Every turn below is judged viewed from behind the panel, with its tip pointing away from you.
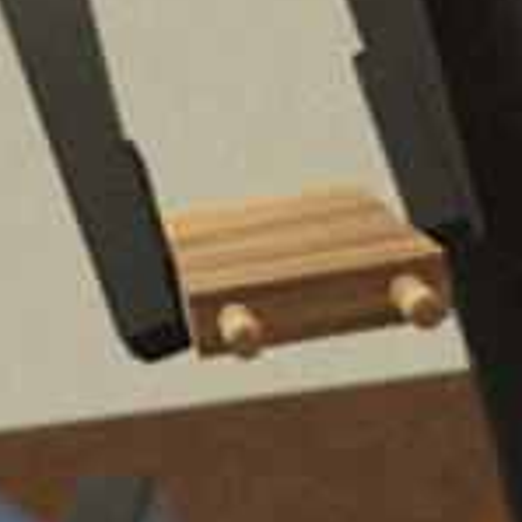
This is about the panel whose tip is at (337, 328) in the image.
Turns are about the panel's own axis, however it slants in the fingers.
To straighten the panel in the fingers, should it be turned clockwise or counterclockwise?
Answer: Clockwise
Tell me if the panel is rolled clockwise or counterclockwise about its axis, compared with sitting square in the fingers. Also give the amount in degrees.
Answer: Counterclockwise, 12°
